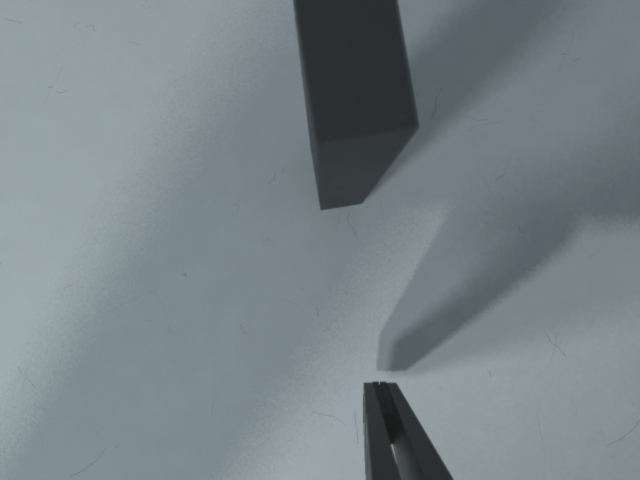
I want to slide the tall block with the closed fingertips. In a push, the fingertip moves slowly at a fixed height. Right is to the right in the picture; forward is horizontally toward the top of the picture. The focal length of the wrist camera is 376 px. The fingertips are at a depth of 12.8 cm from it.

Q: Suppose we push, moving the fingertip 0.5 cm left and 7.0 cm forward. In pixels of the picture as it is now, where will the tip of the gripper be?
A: [362, 191]

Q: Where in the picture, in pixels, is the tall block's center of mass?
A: [341, 142]

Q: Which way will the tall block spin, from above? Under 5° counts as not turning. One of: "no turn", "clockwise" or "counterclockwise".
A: counterclockwise

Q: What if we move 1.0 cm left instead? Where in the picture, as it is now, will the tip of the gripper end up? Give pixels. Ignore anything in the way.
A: [349, 394]
